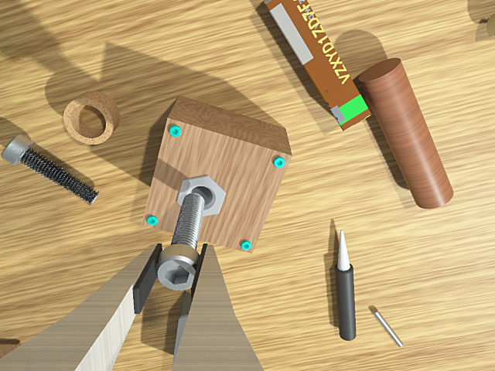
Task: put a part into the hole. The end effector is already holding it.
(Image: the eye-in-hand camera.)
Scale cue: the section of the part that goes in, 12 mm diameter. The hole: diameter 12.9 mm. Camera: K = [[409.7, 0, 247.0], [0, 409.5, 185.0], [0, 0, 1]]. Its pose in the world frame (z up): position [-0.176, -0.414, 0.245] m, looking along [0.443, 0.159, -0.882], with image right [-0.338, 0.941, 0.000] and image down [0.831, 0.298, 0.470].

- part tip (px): x=193, y=201
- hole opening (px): x=201, y=197
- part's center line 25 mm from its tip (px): x=188, y=227
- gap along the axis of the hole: 9.0 mm
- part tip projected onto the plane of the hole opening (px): x=195, y=193
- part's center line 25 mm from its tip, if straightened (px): x=188, y=227
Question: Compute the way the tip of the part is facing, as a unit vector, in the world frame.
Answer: [0.00, 0.00, -1.00]
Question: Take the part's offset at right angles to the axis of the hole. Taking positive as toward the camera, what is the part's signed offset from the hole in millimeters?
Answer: +1.8 mm
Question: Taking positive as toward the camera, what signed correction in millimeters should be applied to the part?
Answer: -1.8 mm
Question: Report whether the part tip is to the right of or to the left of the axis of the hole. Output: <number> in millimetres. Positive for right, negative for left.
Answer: -3.3
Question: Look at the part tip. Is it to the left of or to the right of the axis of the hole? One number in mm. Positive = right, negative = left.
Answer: -3.3
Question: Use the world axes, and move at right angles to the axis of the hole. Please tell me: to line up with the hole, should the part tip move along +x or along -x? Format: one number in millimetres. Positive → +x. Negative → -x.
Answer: 1.4
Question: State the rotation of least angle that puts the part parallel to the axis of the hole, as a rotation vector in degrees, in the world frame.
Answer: [0, 0, 0]
